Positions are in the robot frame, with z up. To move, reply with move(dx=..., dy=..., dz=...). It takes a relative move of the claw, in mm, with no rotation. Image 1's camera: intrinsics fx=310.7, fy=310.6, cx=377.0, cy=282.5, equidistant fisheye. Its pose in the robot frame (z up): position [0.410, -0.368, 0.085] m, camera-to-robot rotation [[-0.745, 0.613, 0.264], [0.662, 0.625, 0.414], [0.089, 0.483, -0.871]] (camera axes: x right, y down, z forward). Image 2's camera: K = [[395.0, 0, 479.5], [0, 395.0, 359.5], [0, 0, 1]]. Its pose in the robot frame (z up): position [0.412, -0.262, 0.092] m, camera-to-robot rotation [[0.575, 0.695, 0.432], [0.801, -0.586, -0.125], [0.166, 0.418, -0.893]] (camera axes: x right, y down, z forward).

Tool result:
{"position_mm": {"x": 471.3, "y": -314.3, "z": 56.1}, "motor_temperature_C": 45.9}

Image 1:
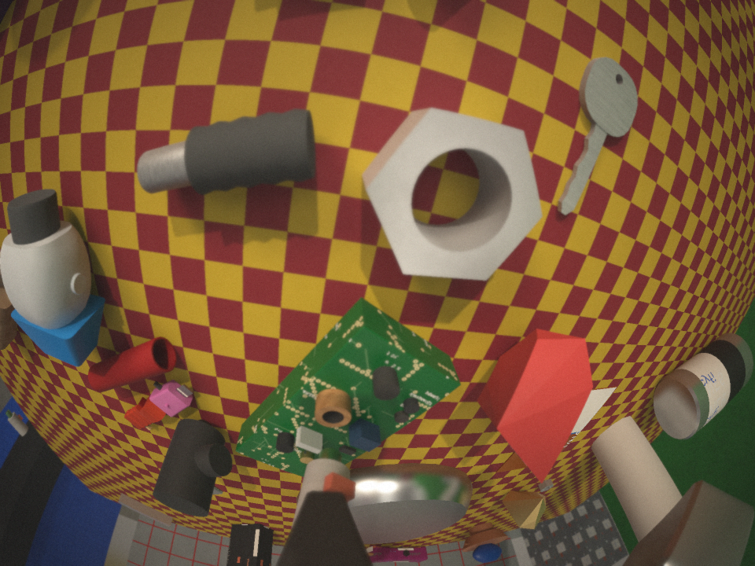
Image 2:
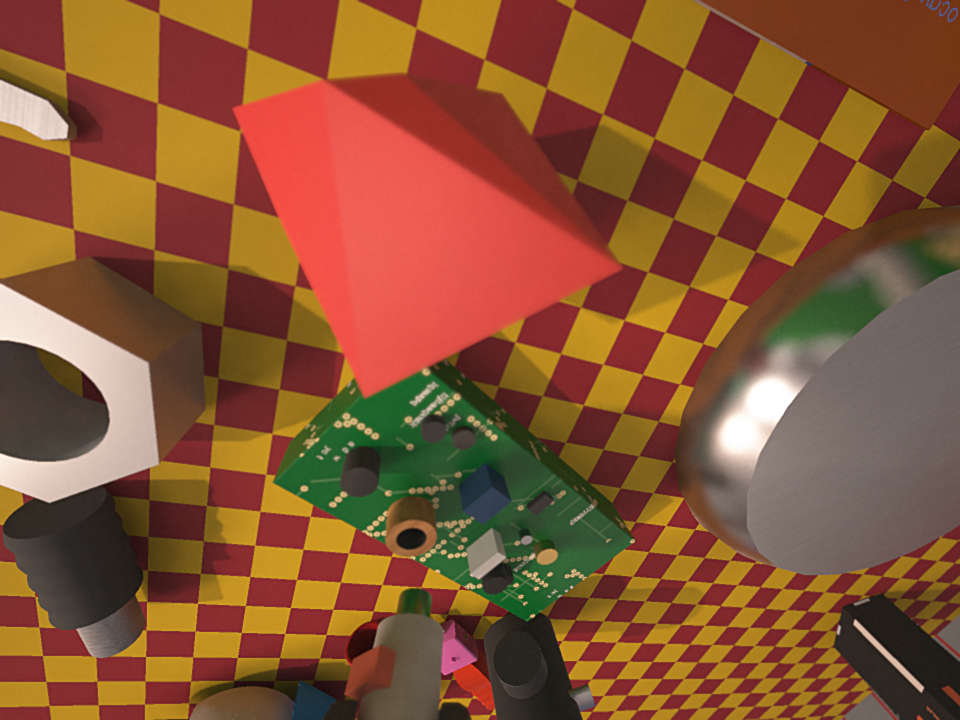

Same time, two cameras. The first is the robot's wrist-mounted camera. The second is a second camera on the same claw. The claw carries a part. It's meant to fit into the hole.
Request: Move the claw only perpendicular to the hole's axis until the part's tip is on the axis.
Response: move(dx=-1.0, dy=-0.1, dz=0.0)
